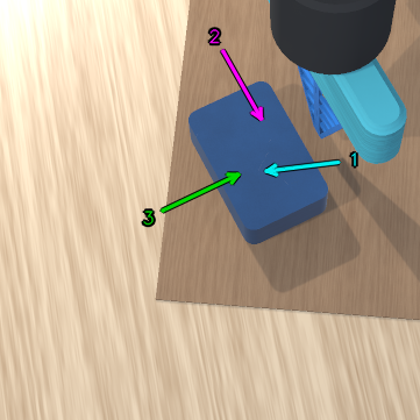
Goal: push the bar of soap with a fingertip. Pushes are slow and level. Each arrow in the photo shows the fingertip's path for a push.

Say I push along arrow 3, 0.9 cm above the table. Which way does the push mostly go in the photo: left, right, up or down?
right

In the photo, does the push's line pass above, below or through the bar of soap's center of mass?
Through it

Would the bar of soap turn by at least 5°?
No
